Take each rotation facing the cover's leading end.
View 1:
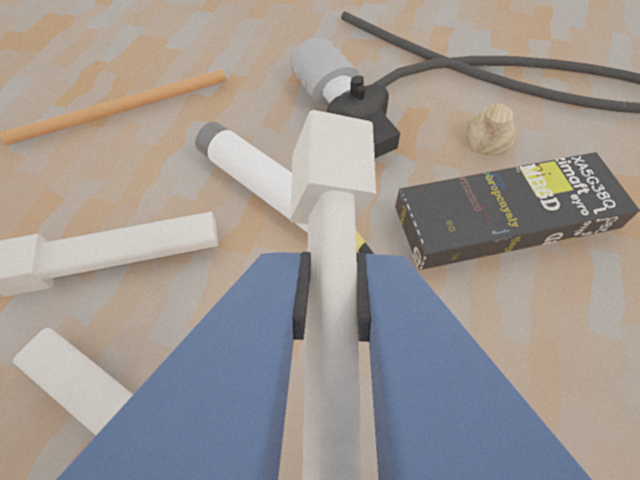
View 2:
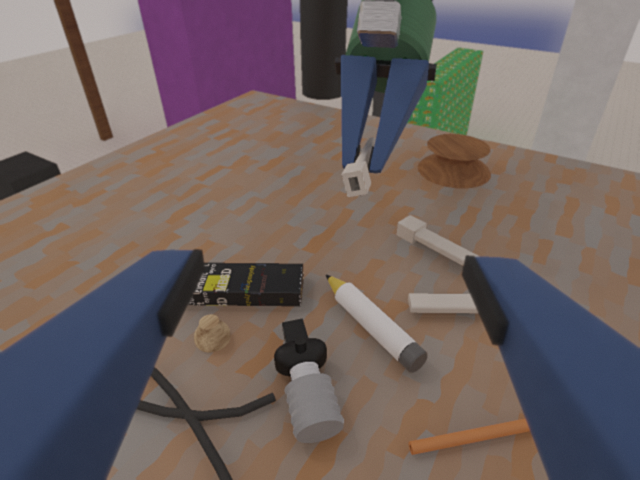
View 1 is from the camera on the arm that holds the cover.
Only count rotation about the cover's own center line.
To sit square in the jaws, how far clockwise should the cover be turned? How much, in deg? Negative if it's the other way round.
16.9
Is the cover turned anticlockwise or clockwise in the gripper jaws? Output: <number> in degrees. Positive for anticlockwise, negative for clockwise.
16.9
